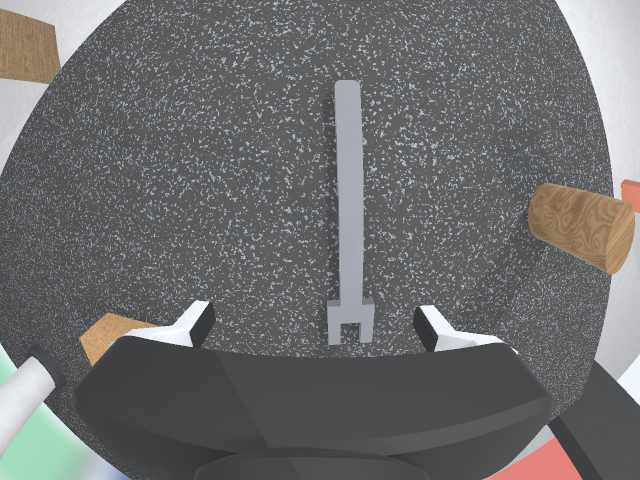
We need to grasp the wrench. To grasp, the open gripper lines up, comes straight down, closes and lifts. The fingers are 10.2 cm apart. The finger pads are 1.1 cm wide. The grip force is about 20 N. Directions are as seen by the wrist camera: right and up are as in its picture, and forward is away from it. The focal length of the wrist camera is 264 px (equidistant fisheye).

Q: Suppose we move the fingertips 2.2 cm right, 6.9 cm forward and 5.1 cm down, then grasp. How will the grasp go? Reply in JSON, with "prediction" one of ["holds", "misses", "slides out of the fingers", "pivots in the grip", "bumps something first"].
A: {"prediction": "misses"}

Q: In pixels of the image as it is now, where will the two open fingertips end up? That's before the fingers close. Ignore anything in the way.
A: [279, 351] and [405, 349]

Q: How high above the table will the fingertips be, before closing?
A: 0.6 cm

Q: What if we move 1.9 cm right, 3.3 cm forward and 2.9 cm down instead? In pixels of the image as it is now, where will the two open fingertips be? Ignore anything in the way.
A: [265, 343] and [420, 341]

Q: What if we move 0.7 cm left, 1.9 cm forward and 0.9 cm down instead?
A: [217, 316] and [391, 321]

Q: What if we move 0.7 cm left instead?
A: [202, 310] and [399, 315]

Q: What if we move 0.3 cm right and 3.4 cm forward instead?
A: [239, 298] and [400, 300]

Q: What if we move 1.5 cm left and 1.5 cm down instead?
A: [192, 336] and [384, 344]

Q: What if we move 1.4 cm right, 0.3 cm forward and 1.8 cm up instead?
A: [240, 276] and [437, 278]

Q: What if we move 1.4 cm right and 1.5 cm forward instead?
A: [247, 305] and [426, 306]

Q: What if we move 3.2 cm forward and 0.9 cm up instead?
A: [233, 283] and [397, 287]
